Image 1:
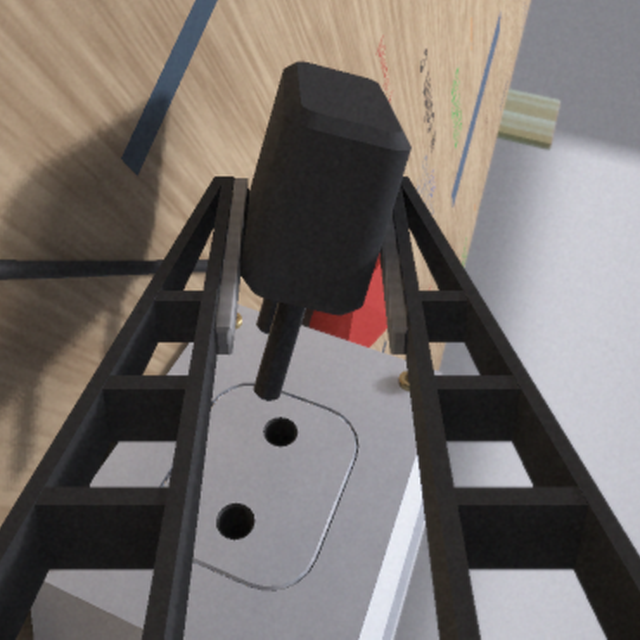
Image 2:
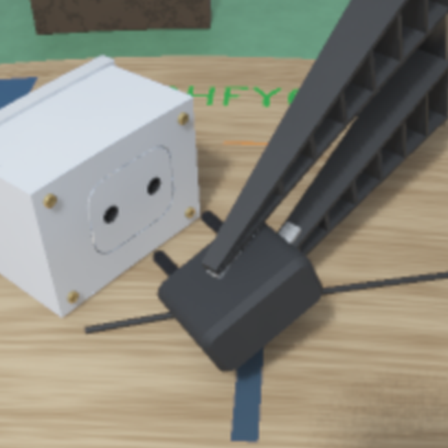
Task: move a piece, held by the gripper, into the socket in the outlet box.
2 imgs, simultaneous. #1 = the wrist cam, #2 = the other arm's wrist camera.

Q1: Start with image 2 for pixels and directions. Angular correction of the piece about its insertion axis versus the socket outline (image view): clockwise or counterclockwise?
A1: clockwise
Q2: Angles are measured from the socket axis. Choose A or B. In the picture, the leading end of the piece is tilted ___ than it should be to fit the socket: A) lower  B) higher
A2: B
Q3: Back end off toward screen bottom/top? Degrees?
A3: Toward screen bottom, 9°
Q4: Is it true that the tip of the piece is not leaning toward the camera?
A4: Yes
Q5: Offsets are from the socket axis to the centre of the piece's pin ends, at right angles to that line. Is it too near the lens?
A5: Yes
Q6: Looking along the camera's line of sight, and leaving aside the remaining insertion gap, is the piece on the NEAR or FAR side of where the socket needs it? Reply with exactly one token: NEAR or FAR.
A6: NEAR
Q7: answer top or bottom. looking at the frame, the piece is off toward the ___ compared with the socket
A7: bottom
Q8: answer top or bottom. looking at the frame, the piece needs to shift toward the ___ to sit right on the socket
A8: top
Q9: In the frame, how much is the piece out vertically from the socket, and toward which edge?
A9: 2 mm, toward the bottom edge
